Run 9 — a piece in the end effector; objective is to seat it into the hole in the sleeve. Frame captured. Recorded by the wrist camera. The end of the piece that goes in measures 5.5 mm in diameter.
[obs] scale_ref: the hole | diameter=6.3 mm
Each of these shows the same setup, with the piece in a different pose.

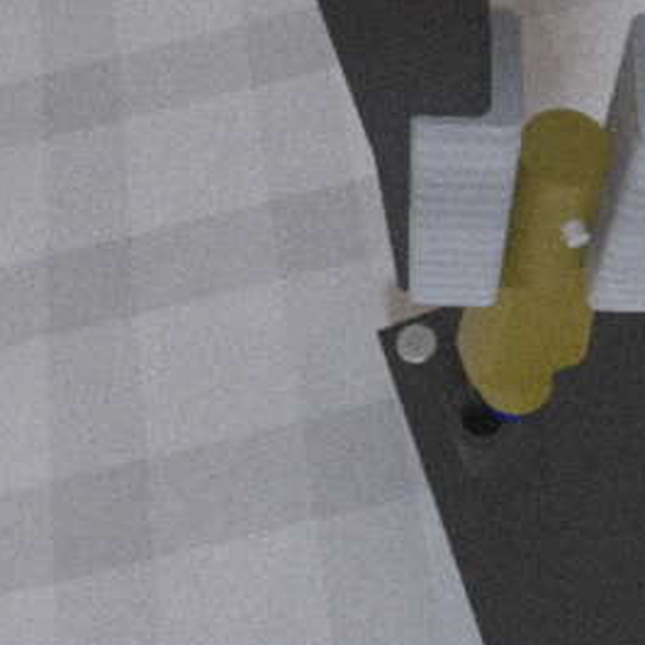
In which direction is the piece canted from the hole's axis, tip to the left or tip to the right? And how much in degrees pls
9 degrees left
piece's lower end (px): (508, 403)

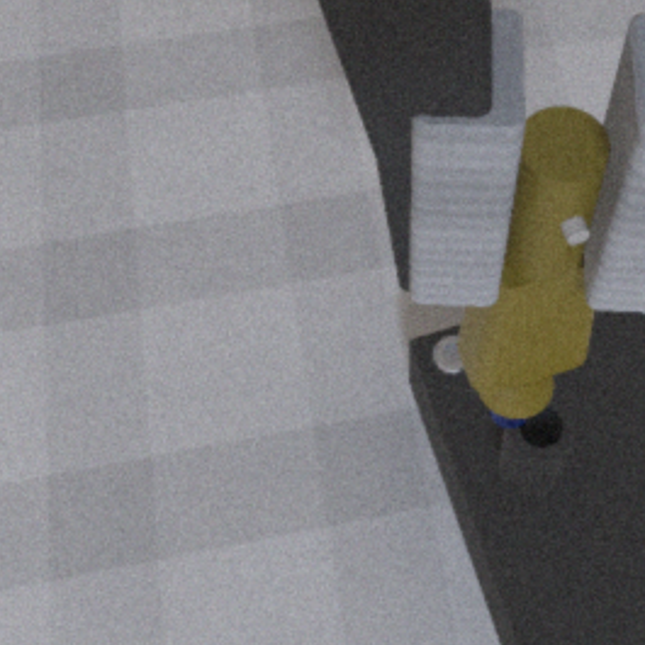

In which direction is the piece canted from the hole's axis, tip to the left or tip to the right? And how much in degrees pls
0 degrees
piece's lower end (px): (509, 409)

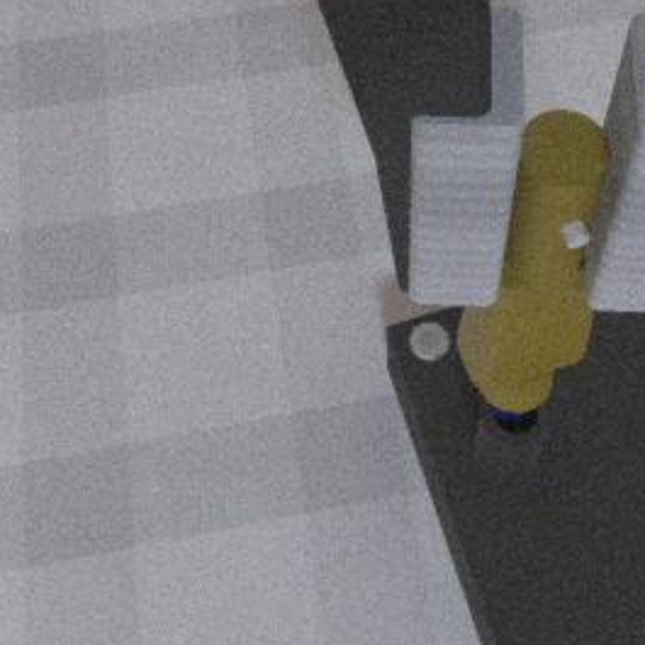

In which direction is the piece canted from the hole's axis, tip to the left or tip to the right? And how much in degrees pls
0 degrees
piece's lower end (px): (508, 401)

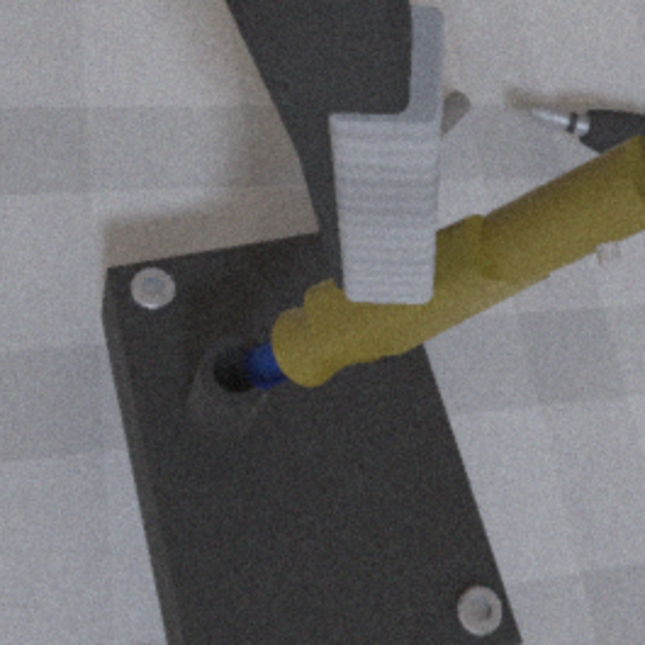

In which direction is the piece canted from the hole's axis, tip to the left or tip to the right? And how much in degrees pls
24 degrees left
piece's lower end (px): (260, 368)

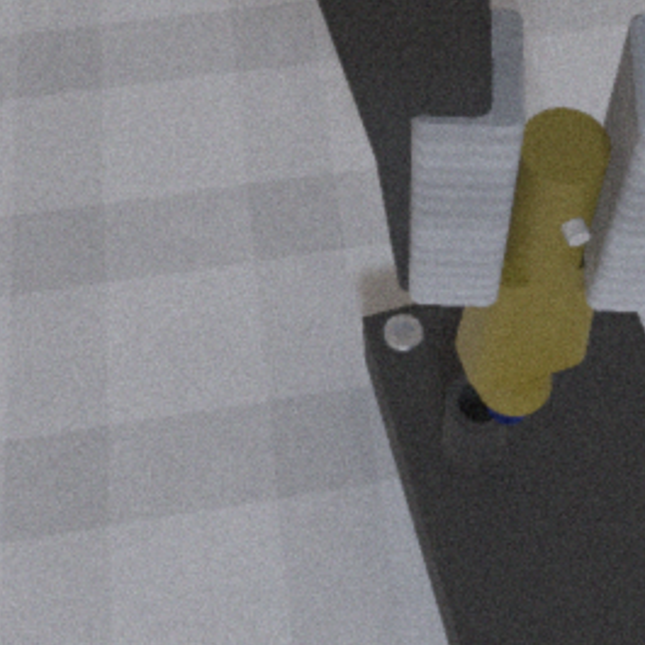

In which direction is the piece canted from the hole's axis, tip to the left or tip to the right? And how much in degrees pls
0 degrees
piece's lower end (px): (507, 406)
